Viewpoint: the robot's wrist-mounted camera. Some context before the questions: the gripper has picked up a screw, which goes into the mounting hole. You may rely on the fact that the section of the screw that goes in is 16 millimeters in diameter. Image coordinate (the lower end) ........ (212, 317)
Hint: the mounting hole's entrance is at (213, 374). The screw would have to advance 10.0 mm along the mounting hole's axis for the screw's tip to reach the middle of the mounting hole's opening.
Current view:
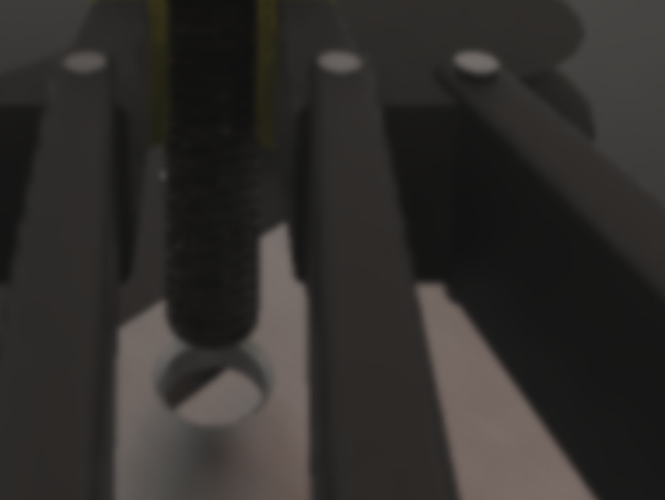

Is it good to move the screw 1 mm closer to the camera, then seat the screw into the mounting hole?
Yes. It's already straight, so go ahead.
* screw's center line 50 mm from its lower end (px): (212, 35)
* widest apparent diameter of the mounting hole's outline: 104 px
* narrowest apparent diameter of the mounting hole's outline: 81 px
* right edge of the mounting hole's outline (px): (265, 374)
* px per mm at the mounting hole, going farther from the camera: 4.7
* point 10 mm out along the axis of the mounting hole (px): (213, 321)
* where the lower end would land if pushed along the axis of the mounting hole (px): (212, 369)
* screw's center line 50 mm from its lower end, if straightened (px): (212, 35)
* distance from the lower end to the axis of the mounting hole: 1 mm
